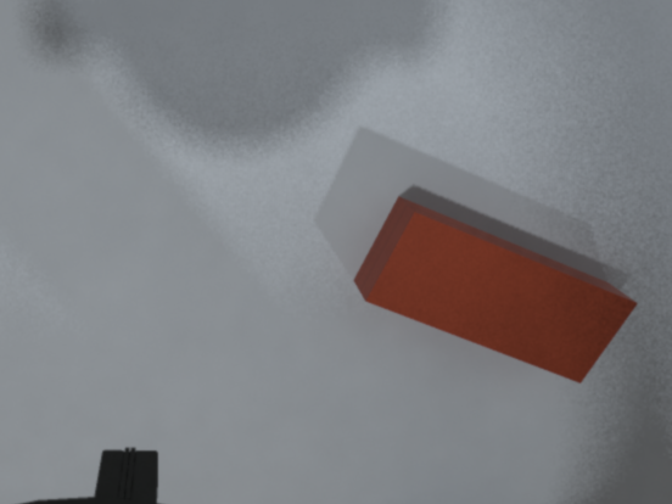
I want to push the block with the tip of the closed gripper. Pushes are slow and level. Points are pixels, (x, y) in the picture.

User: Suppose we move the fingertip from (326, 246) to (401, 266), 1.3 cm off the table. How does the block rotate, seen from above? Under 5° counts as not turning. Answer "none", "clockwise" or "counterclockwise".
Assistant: none
